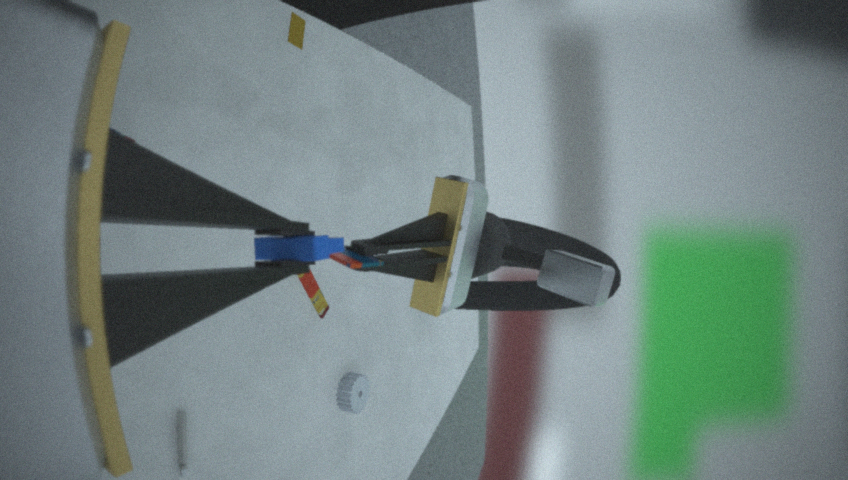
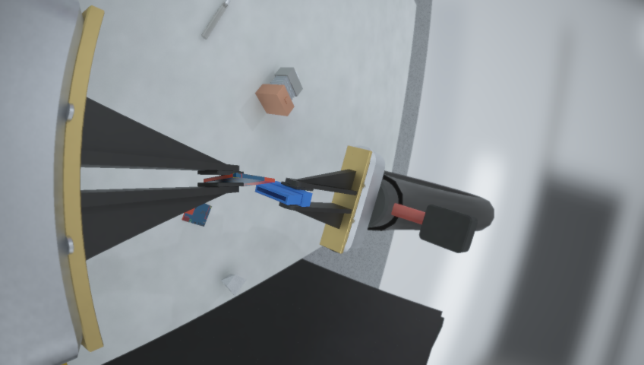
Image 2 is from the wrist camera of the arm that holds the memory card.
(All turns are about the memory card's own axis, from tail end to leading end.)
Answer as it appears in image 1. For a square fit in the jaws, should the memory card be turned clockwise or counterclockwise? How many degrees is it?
counterclockwise, 7°
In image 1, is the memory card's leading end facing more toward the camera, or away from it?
toward
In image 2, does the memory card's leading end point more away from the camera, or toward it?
away
